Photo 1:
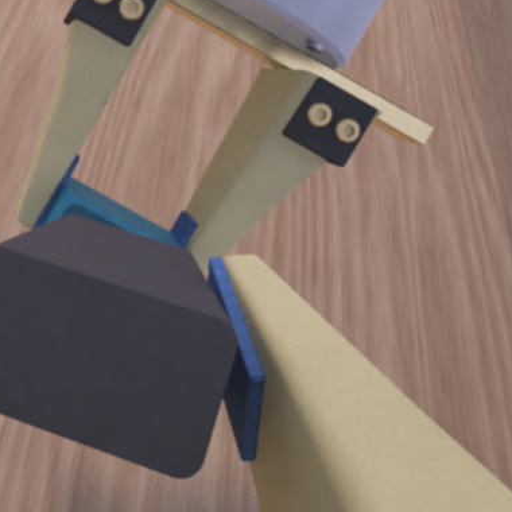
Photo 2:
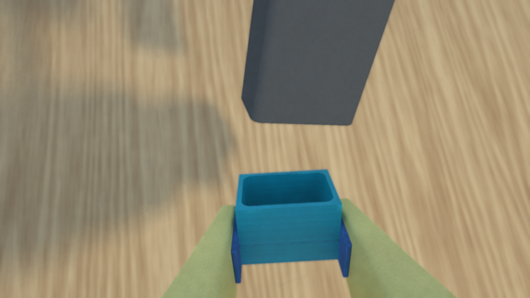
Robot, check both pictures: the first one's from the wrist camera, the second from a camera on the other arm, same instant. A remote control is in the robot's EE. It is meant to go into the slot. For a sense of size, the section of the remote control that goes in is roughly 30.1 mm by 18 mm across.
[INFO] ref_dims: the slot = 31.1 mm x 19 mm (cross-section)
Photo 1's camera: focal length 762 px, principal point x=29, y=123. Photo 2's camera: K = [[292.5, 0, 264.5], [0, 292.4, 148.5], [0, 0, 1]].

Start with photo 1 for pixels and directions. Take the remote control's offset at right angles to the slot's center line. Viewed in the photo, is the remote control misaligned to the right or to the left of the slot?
Right

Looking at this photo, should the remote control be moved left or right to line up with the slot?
It should be moved left.

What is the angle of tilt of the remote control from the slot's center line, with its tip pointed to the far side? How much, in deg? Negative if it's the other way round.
12

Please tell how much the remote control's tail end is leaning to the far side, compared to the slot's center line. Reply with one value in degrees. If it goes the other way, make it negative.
-12

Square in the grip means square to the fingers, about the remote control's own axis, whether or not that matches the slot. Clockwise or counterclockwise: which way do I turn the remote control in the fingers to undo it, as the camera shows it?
counterclockwise

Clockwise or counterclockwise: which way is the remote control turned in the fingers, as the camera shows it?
clockwise

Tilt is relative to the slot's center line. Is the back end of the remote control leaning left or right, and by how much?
Left, 5°

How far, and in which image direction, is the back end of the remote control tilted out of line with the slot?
5° to the left

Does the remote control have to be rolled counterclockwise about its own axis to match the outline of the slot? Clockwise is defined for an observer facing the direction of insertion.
no

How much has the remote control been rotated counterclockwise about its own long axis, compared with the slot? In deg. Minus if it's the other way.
13

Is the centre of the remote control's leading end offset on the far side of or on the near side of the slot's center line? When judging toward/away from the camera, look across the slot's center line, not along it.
near side

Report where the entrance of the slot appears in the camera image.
x=105, y=260

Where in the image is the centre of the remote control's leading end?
x=117, y=271

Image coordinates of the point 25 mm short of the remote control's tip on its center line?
x=111, y=287

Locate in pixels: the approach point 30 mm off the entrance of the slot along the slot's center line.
x=116, y=299

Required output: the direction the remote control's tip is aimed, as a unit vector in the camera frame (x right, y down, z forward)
[0.16, 0.07, 0.99]

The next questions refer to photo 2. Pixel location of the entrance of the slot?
x=285, y=187

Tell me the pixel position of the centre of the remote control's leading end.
x=295, y=110

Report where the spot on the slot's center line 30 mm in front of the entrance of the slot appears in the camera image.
x=283, y=107

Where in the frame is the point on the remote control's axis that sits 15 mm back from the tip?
x=307, y=59

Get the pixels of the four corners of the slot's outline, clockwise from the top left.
x=243, y=176, x=323, y=171, x=335, y=201, x=240, y=206

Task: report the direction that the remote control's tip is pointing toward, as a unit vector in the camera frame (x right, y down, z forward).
[-0.16, 0.84, 0.51]

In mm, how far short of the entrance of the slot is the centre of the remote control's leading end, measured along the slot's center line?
31 mm

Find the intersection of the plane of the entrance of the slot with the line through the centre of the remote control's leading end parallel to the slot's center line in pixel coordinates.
x=296, y=197

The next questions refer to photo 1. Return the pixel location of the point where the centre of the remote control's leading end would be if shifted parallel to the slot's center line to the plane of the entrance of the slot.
x=106, y=235

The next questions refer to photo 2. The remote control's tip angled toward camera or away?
away

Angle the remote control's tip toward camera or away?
toward
